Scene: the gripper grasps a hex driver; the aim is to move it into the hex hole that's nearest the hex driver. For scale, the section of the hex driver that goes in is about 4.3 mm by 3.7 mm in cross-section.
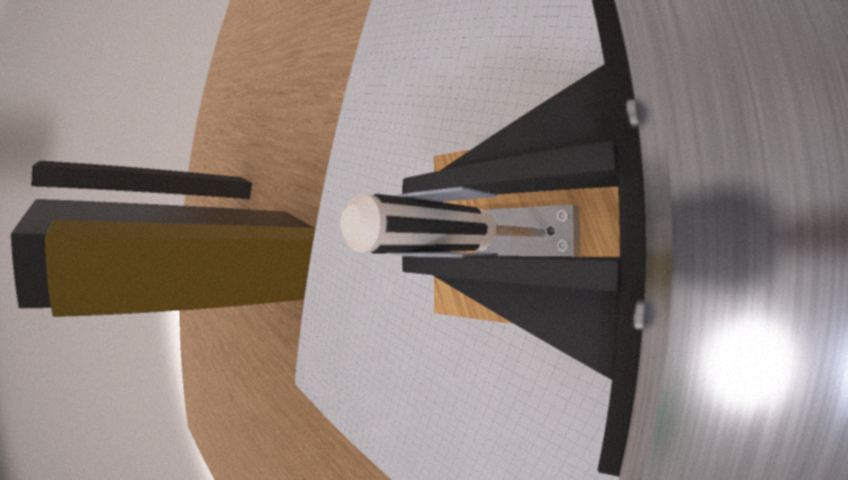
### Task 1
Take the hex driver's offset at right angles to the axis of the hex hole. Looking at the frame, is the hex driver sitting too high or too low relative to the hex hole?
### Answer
Too low
